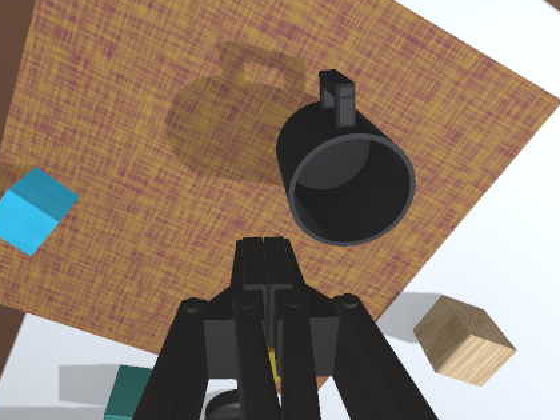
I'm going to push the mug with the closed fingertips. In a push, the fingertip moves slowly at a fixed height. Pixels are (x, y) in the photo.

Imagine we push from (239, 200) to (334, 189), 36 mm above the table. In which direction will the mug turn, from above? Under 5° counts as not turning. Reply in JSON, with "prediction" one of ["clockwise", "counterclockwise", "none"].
{"prediction": "counterclockwise"}
